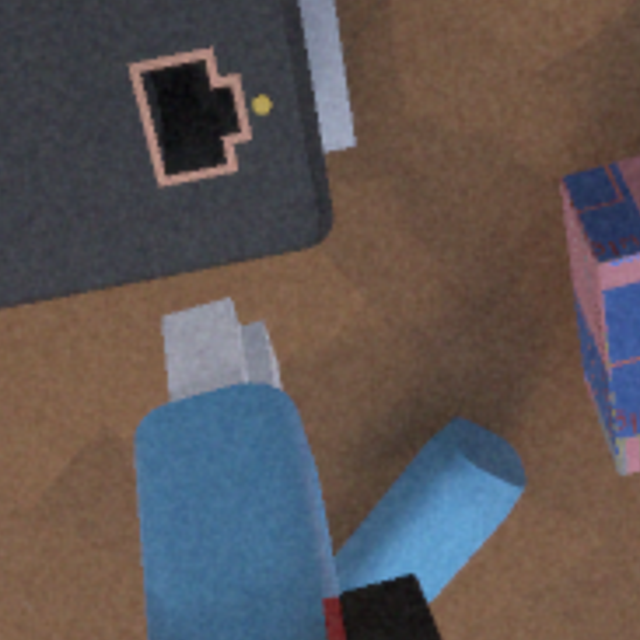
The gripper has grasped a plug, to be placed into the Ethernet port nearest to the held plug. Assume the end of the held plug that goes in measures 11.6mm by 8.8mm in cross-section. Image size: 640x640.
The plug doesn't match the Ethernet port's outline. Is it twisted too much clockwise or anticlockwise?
anticlockwise

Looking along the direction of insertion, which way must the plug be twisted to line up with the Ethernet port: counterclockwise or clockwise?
clockwise
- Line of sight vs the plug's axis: 36 deg
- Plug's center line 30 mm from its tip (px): (242,575)

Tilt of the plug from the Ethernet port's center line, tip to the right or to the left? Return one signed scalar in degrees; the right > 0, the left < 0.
-1

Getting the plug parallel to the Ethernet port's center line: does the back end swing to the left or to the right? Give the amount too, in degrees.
Left, 1 deg

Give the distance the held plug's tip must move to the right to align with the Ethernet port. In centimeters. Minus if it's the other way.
-0.1

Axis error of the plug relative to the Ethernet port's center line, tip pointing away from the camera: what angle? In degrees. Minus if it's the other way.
-2

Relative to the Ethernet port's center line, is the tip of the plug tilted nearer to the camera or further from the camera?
Nearer

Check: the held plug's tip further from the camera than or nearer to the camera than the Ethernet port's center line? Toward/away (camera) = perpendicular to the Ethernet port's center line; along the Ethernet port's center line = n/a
Further

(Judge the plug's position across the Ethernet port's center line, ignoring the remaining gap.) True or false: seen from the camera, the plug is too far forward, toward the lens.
False
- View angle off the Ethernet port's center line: 26 deg
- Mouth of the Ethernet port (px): (184,119)
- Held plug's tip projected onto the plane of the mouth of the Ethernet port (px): (193,154)
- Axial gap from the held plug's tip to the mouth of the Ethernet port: 3.9 cm
